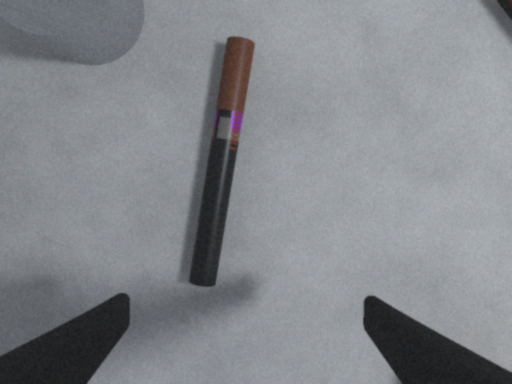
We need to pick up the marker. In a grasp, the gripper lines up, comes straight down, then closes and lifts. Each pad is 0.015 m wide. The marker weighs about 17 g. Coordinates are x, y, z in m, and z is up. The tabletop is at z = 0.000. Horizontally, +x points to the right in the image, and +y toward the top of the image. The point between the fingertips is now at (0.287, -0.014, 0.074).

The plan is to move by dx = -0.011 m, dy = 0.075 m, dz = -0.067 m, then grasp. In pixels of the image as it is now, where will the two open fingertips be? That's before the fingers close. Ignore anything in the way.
(143, 141) and (313, 143)

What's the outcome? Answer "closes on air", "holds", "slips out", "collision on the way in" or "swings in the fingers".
holds
